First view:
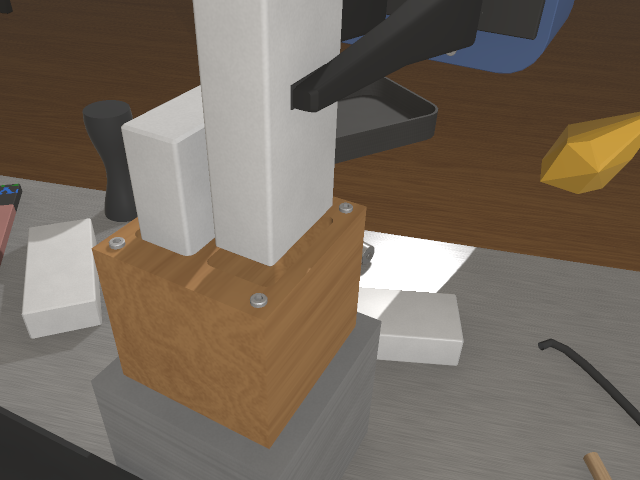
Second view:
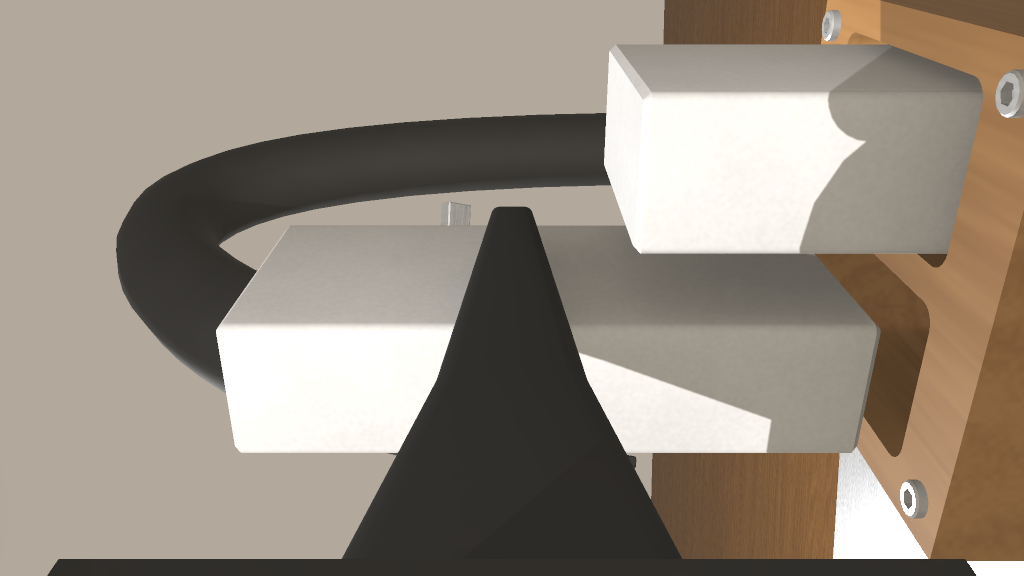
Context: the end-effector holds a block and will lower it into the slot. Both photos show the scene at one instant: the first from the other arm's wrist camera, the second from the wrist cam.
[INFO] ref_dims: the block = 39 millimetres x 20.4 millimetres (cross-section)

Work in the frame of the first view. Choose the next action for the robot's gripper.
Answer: Move the block 1 mm to the left. Then slide it straight in.

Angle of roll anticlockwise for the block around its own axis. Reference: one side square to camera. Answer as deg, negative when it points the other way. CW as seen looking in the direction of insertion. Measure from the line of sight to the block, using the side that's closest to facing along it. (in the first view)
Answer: -32

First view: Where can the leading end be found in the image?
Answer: (277, 225)

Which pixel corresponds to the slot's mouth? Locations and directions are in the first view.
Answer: (273, 239)

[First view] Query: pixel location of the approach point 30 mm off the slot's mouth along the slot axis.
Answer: (271, 157)

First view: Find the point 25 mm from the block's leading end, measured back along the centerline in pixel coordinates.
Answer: (276, 156)

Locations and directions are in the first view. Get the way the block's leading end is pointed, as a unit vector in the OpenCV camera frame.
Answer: [-0.03, 0.81, 0.59]

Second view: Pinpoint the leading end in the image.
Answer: (822, 328)

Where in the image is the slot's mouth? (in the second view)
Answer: (855, 320)

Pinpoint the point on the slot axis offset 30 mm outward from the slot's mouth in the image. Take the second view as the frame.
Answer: (663, 320)

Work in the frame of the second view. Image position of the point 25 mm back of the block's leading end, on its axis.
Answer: (661, 328)

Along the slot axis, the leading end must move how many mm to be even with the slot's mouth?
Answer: 5 mm

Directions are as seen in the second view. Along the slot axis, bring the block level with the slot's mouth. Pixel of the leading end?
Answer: (856, 328)

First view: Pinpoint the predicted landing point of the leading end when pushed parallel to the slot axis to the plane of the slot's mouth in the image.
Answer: (277, 239)

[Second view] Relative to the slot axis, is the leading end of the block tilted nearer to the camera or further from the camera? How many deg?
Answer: 0°
